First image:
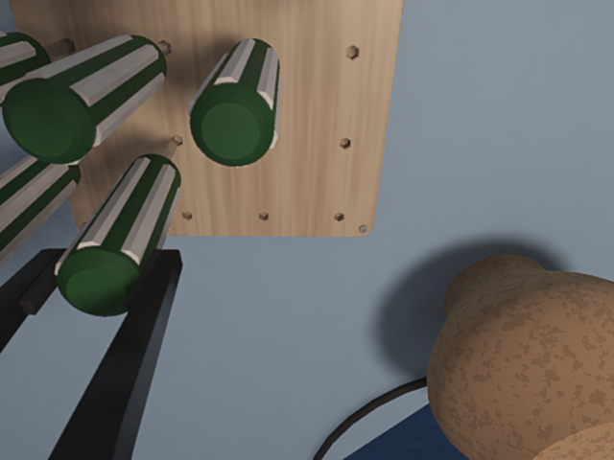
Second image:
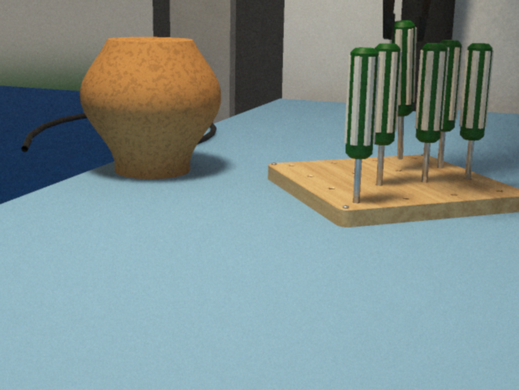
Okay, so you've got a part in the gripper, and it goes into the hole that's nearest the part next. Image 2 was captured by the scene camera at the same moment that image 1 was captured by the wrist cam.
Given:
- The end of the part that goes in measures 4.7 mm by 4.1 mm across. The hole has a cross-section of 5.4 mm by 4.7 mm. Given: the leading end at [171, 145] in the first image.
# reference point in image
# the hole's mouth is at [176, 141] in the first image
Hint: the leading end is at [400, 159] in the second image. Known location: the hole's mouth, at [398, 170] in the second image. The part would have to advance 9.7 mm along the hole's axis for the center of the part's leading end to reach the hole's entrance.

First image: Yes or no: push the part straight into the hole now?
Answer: No. Tilt the part's rear end 5° to the left and 3° toward the bottom of the picture, pivoting on its leading end. Twist it 2° clockwise, as seen from its rear end. Shift the part 1.3 mm toward the bottom of the picture. Then slide it straight in.
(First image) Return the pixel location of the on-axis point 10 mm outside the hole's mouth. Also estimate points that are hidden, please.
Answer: [171, 148]
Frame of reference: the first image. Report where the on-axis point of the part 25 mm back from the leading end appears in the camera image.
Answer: [161, 164]
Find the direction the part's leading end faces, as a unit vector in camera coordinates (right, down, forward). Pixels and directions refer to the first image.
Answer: [-0.12, -0.48, 0.87]
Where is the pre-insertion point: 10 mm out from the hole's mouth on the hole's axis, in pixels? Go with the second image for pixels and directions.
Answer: [399, 158]
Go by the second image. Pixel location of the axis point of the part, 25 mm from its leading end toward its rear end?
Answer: [400, 129]
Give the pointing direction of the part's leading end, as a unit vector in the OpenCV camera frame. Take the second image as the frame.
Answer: [0.05, 0.94, 0.34]
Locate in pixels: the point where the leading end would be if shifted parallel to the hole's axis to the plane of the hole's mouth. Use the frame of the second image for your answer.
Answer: [399, 170]
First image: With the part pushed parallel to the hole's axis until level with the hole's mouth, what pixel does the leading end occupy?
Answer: [176, 138]
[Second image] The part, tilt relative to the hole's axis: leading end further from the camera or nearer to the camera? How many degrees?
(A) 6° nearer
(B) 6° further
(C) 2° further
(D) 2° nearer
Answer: B
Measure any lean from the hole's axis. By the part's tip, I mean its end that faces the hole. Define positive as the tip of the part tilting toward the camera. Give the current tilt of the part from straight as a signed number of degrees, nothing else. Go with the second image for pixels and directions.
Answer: -6
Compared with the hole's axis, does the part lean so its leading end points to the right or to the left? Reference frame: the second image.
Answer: right
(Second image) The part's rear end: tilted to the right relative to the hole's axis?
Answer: no
